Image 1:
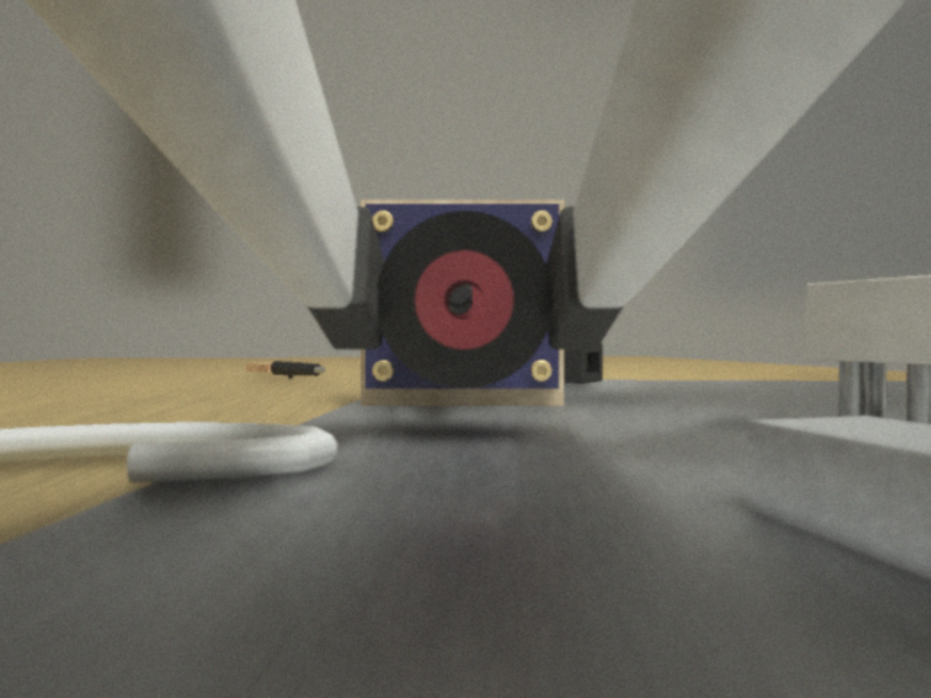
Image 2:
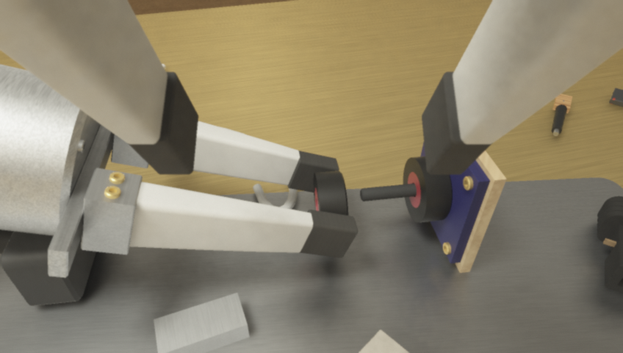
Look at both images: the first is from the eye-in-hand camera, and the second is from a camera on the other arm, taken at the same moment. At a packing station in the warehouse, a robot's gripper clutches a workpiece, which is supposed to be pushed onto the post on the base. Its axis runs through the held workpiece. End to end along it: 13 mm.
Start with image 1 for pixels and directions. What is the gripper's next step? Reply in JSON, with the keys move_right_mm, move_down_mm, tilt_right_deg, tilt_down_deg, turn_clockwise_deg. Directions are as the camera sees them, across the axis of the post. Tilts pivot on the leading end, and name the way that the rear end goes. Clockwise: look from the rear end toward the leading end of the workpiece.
{"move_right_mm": -2.0, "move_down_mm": -3.1, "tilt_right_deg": 2, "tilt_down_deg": -1, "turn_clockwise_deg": 0}
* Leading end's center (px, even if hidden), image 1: x=466, y=303
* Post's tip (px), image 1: x=457, y=292
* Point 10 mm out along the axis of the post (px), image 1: x=457, y=288
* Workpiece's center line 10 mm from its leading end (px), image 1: x=464, y=300
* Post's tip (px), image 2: x=361, y=194
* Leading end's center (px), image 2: x=343, y=203
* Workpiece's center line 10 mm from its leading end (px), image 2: x=323, y=205
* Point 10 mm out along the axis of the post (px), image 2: x=342, y=196
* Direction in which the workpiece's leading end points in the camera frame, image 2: [0.99, -0.08, 0.07]
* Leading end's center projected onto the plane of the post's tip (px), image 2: x=361, y=202
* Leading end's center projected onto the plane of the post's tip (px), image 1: x=466, y=305

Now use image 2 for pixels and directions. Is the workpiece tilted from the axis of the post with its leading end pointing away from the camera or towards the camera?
Towards
